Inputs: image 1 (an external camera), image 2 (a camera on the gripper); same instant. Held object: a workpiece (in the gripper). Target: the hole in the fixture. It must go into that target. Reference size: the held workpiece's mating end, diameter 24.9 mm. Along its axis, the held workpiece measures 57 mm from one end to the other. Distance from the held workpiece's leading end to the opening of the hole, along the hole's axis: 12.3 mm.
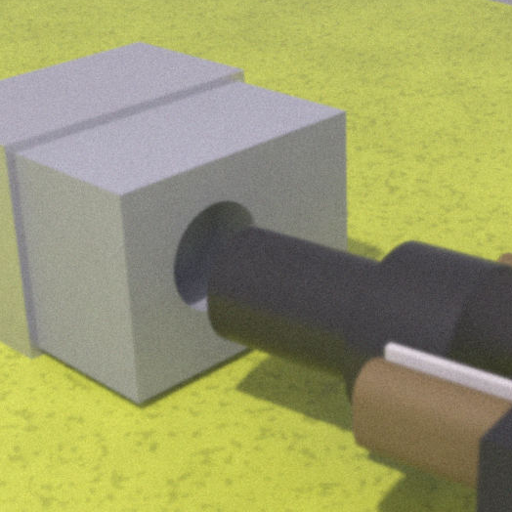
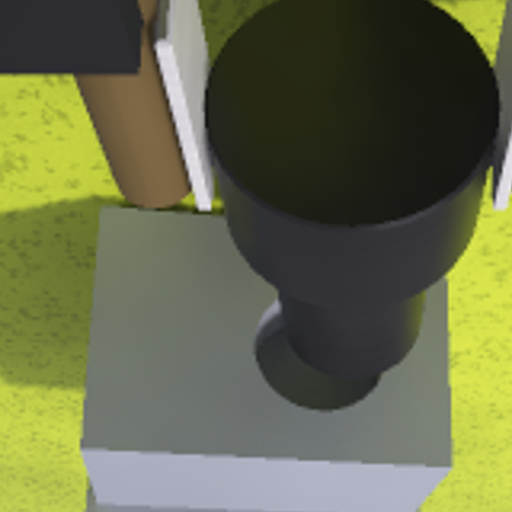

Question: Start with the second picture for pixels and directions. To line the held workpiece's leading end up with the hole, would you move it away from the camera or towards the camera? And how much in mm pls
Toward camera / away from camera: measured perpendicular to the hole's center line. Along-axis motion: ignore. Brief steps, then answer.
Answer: The second picture: leading end at (351, 314), hole at (321, 347)
The first picture: leading end at (243, 283), hole at (217, 256)
Let g be the gap along the axis, d the offset away from the second picture's camera, and s the offset to the right in the second picture
s ≈ 3.3 mm
In the second picture it looks 7.3 mm out along the axis: 0.43 g + 0.9 d - 0.02 s = 7.3
In the first picture it looks 7.4 mm out along the axis: 0.73 g + 0.22 d - 0.65 s = 7.4
Solving: g = 12.4 mm, d = 2.3 mm
Answer: Towards, 2.3 mm

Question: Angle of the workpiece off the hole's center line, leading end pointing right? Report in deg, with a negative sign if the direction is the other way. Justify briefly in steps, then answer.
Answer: Leading end at (351, 314)
50 mm back along its center line: (351, 136)
If it were straight, that would be at (414, 142)
The difference has a component of 60.8 px left
At about 7.78 px/mm, that's 60.8 / 7.78 = 7.8 mm
Its back end leans asin(7.8 / 50) = 9° that way, so its leading end points right
Answer: +9
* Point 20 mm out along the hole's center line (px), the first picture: (281, 283)
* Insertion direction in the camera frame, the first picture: [-0.71, -0.27, 0.66]
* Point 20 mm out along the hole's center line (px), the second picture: (336, 299)
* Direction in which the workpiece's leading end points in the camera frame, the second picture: [0.00, 0.30, 0.95]
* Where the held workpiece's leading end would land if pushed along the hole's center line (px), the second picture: (341, 343)
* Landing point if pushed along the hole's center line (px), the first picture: (204, 267)
